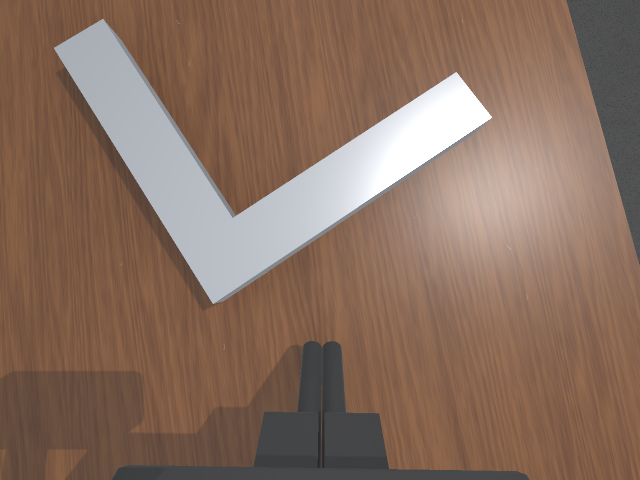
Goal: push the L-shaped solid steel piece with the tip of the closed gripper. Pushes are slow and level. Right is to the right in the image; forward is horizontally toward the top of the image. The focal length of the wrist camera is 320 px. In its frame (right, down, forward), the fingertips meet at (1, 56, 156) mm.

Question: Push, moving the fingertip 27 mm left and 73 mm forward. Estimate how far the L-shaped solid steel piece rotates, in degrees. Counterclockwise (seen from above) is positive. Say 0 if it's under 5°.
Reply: 0

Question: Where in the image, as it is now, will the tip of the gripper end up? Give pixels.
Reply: (270, 208)

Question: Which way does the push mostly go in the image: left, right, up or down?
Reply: up
